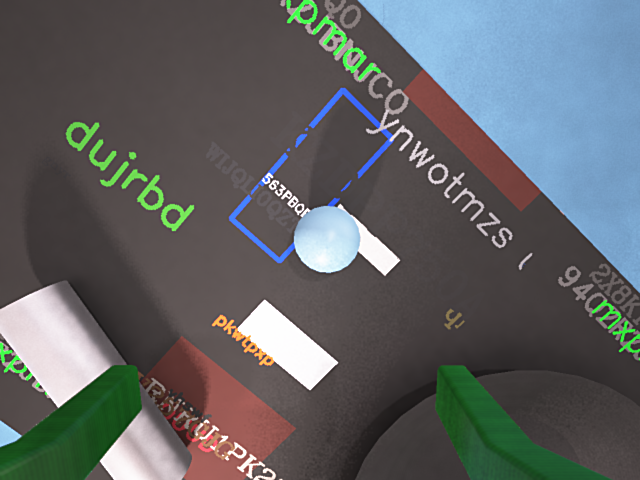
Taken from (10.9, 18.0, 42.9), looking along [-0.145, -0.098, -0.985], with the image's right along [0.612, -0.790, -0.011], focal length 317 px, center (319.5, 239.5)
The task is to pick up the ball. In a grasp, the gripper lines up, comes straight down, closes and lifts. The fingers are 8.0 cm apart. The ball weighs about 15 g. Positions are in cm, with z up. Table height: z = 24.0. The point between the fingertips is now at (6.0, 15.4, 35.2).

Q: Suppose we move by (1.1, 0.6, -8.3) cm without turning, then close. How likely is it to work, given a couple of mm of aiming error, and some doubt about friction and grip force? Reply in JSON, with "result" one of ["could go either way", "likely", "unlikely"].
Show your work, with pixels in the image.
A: Open fingertips: (232, 265) and (386, 265)
Their height above the table: 2.9 cm
Way in: clear.
The fingers overlap it by 0.6 cm from their tips.
They meet a corner or a slope.
That's too steep for friction to hold.
Answer: {"result": "unlikely"}

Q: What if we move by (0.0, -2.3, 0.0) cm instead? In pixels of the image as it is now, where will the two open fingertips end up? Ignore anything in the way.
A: (209, 434) and (499, 435)
